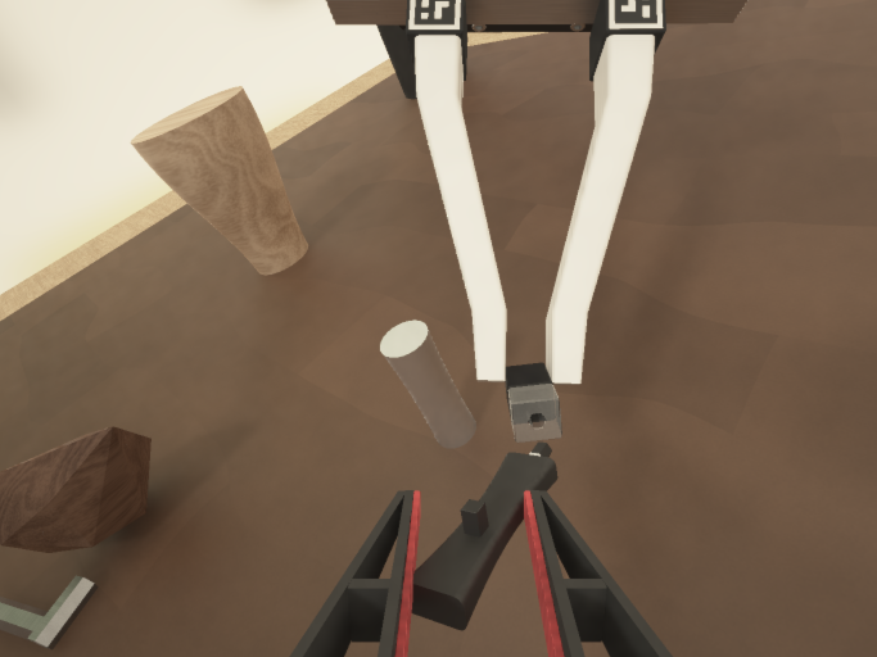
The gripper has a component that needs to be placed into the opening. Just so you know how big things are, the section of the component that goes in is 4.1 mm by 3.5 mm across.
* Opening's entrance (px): [537, 421]
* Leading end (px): [543, 449]
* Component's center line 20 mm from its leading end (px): [506, 501]
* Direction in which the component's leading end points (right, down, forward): [0.50, -0.25, 0.83]
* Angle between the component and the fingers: 30°
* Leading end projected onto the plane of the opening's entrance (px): [537, 425]
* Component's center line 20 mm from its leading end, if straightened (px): [560, 506]
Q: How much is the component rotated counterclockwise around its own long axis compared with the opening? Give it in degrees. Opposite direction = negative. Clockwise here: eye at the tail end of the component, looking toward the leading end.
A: 2
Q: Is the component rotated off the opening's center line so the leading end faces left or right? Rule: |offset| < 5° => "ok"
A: Right
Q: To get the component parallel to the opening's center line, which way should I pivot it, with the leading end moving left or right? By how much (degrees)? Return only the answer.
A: 29° left
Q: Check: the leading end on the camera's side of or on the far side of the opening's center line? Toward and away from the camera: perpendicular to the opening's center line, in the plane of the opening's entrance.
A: Far side
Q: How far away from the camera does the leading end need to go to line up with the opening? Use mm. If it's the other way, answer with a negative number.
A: -1
